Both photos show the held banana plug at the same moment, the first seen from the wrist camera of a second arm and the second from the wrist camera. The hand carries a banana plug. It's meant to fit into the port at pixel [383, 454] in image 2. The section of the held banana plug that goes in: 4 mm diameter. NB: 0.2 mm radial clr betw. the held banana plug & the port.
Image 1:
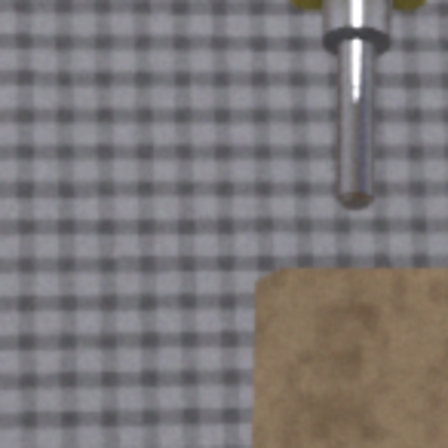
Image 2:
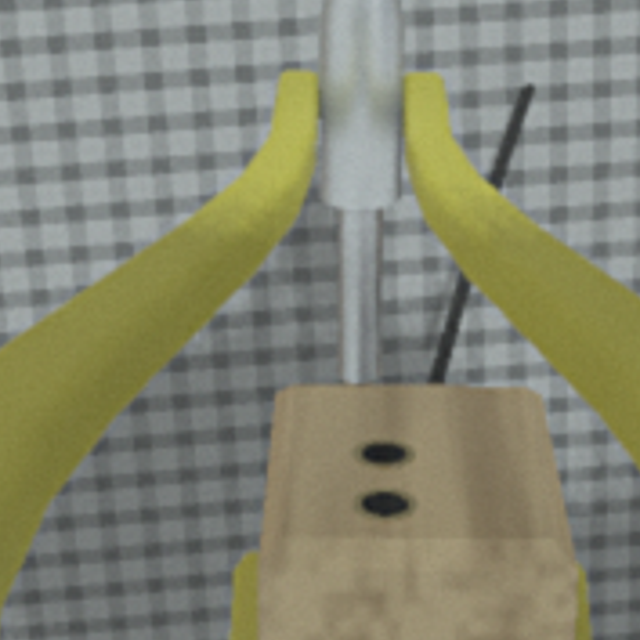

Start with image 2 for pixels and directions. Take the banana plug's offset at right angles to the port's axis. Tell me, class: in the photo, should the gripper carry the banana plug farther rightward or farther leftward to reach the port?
It should carry it farther rightward.
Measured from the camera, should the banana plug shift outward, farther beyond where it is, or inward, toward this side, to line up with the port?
Outward
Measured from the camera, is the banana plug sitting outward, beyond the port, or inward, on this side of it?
Inward
